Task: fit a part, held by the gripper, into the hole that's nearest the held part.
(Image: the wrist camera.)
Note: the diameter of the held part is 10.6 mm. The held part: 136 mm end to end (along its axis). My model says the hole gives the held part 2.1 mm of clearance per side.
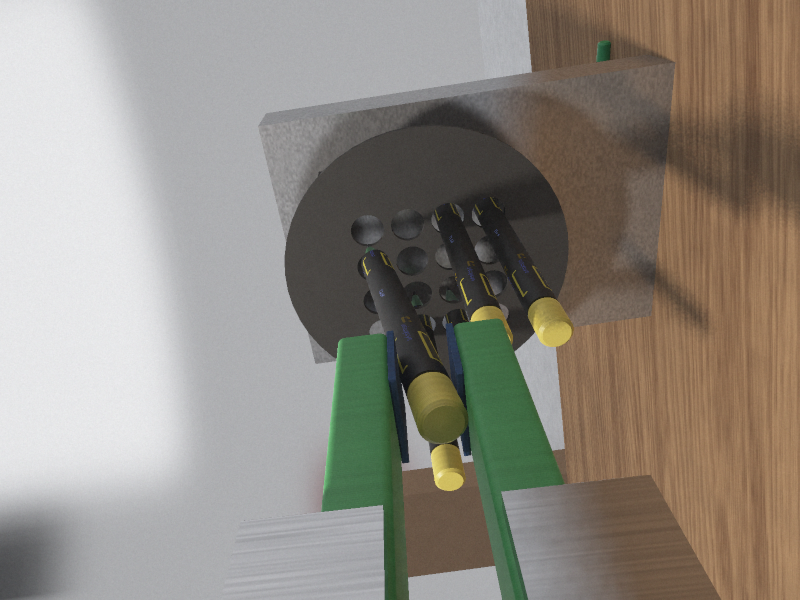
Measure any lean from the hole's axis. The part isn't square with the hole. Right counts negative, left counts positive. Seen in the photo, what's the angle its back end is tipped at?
-6°
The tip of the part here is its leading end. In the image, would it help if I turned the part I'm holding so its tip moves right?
Yes
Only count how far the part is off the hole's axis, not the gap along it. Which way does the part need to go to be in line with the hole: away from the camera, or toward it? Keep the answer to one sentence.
It needs to go away from the camera.
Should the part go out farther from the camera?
Yes
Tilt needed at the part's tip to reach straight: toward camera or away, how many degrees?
Toward, 8°
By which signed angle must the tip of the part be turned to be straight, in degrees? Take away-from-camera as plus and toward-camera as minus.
-8°
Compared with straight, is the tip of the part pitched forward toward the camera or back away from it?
The tip is pitched back away from the camera.
